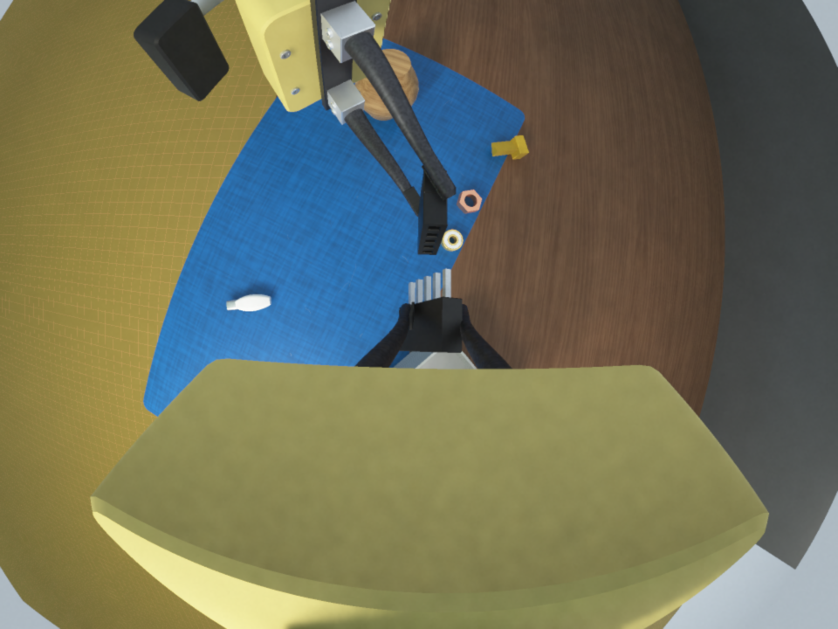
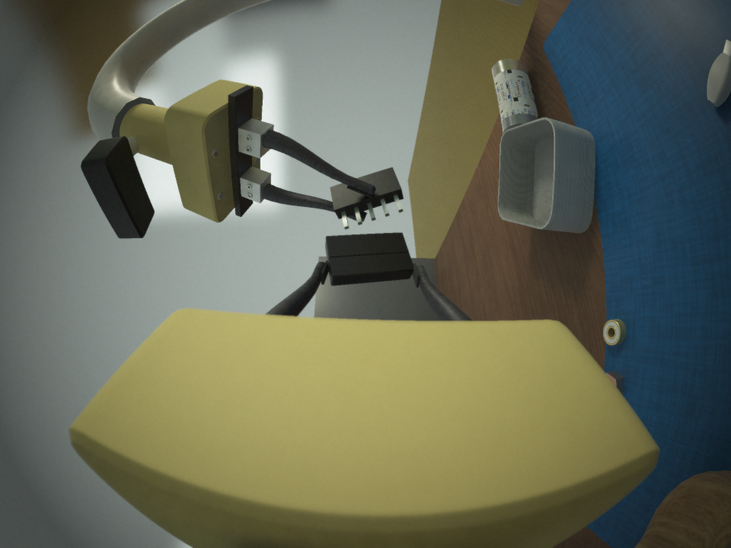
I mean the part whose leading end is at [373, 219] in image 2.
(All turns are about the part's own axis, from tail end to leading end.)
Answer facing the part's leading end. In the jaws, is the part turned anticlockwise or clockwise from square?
anticlockwise
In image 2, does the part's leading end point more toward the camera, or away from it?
toward
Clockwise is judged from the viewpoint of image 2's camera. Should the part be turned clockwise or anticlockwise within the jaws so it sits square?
clockwise
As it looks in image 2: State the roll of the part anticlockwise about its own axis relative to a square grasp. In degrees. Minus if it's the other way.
29
